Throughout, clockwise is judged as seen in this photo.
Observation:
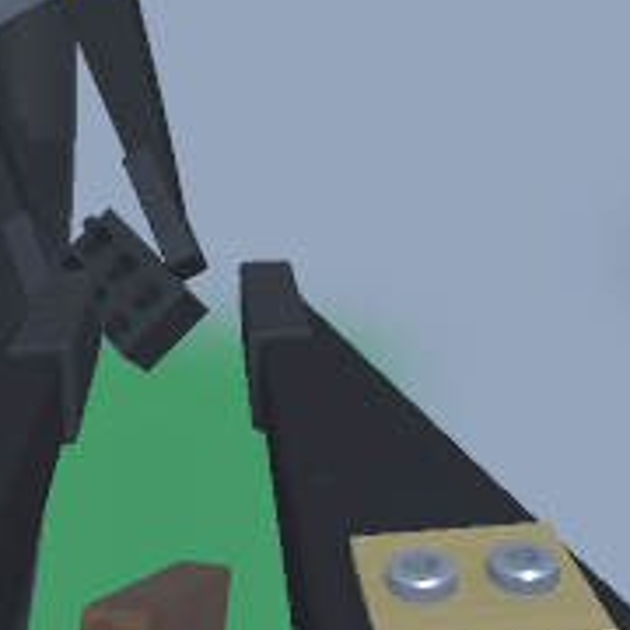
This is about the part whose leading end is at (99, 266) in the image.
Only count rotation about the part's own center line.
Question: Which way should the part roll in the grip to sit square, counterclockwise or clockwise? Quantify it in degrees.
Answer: Clockwise, 18°
